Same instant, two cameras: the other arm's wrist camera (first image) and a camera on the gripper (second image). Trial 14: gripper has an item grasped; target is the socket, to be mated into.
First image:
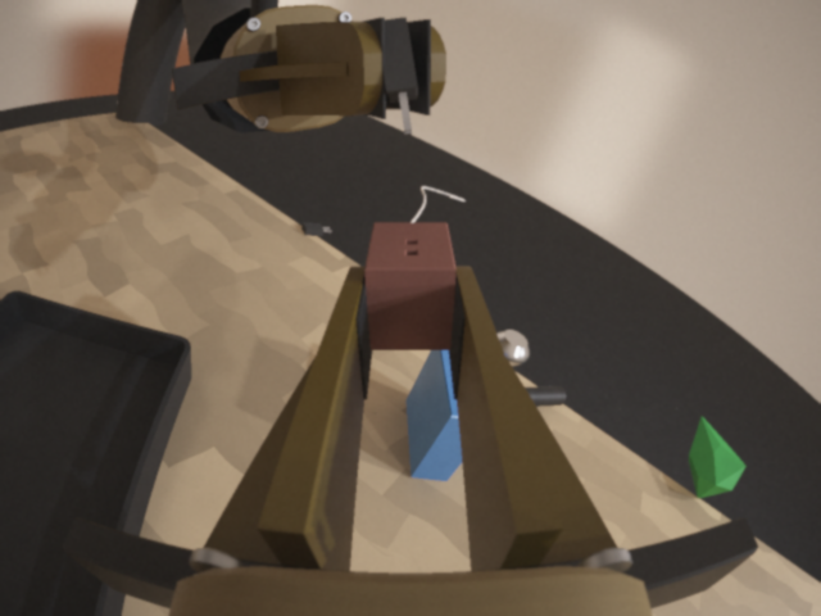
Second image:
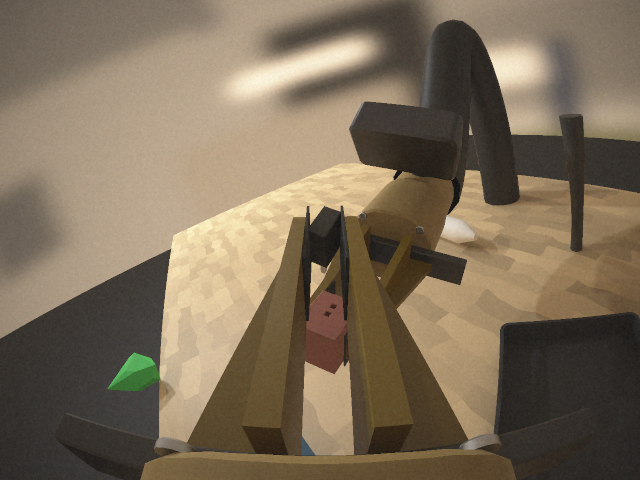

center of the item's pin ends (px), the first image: (408, 132)
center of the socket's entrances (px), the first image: (411, 246)
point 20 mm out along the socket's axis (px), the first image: (411, 158)
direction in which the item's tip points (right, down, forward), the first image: [0.14, 0.95, 0.28]
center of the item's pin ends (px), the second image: (327, 266)
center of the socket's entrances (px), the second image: (330, 309)
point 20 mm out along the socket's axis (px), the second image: (330, 270)
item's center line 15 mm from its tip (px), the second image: (325, 239)
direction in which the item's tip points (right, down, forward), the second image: [0.05, 0.62, 0.78]
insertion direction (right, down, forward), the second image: [0.02, 0.85, 0.52]
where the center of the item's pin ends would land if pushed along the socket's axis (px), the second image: (327, 316)
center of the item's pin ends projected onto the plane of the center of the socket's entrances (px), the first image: (408, 239)
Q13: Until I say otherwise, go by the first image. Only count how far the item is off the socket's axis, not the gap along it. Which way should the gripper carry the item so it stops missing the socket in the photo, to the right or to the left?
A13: It should carry it to the right.
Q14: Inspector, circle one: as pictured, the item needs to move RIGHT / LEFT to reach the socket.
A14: Right
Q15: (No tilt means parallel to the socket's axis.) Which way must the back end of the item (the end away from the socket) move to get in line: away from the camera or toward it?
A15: Toward it
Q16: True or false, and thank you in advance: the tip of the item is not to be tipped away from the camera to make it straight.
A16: False
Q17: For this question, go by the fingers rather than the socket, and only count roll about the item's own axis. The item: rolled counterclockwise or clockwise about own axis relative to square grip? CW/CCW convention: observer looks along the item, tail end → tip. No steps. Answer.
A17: clockwise
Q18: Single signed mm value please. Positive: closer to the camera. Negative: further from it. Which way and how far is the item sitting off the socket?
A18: -4
